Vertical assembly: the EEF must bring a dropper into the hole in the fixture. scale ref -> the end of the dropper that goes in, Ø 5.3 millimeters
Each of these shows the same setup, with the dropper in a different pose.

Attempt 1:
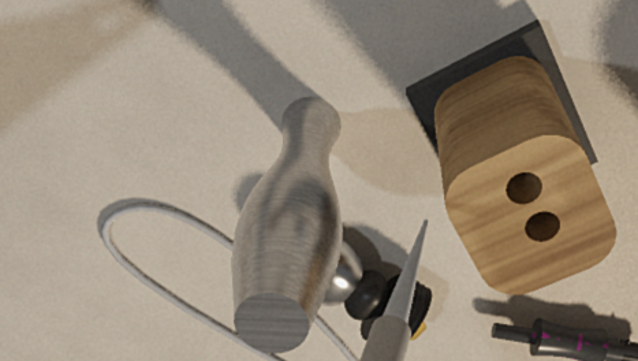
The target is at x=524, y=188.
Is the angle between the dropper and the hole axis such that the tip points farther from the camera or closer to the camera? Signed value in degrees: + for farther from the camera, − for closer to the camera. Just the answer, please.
6

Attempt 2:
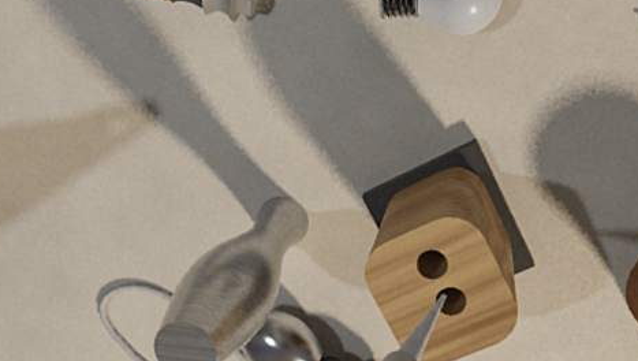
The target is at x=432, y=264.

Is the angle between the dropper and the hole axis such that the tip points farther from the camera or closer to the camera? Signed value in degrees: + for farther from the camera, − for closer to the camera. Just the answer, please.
5

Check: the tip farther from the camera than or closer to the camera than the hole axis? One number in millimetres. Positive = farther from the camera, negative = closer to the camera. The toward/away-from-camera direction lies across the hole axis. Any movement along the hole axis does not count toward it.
-2

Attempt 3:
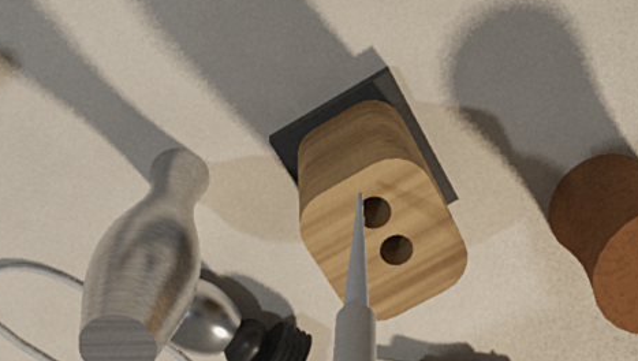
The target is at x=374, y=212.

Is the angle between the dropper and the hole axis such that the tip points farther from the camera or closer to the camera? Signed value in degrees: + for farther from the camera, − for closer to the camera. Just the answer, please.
-7

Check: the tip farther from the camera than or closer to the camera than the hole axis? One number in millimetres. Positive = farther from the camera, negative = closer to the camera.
-10

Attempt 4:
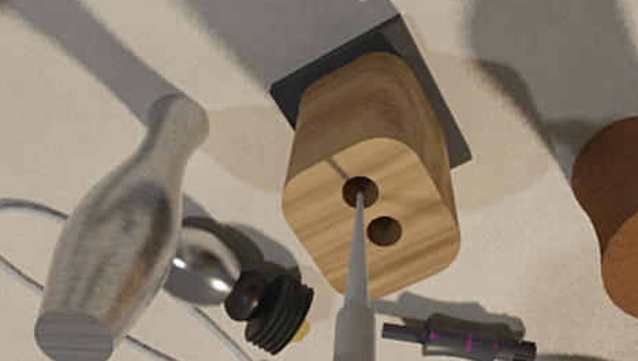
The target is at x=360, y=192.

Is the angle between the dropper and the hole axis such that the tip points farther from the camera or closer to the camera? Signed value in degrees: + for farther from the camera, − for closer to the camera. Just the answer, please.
0

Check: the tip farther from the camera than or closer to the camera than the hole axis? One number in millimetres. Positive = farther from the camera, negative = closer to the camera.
0

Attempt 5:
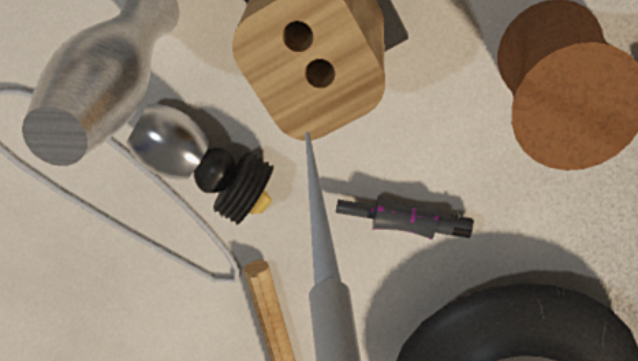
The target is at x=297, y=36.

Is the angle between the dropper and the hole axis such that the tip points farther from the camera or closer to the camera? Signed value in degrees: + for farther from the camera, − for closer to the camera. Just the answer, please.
-10

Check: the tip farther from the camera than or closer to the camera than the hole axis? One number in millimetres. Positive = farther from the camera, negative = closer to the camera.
0

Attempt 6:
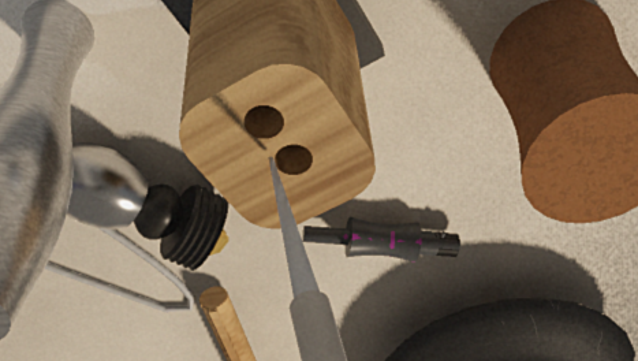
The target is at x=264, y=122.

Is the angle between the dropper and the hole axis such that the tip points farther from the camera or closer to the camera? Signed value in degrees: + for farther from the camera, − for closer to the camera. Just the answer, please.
4

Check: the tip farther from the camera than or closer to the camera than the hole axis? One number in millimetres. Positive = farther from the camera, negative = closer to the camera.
9
